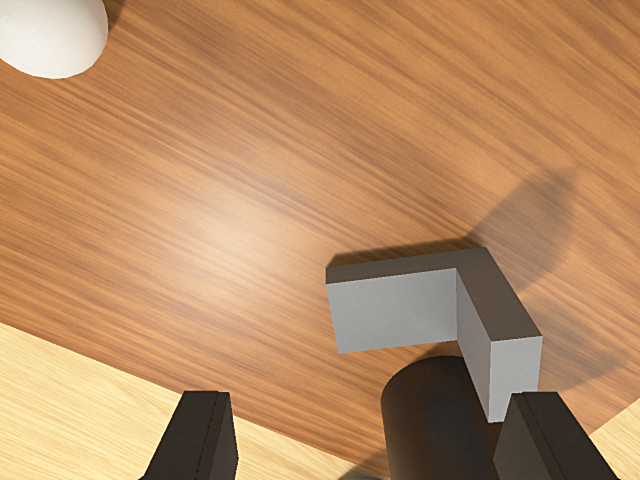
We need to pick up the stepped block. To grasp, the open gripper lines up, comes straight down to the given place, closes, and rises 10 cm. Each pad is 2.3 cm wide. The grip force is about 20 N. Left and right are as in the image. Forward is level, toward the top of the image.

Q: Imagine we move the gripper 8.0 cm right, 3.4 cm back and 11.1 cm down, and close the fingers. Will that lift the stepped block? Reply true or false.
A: true

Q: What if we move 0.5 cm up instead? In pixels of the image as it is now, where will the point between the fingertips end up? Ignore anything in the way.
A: [369, 443]

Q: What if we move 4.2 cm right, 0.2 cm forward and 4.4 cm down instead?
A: [489, 305]

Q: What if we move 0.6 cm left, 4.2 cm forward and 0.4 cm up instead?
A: [346, 287]

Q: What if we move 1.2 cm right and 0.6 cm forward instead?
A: [422, 408]

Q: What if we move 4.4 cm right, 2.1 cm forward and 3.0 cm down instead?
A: [525, 281]

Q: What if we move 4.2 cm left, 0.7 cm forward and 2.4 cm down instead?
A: [205, 334]

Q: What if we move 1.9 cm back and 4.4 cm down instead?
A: [353, 353]
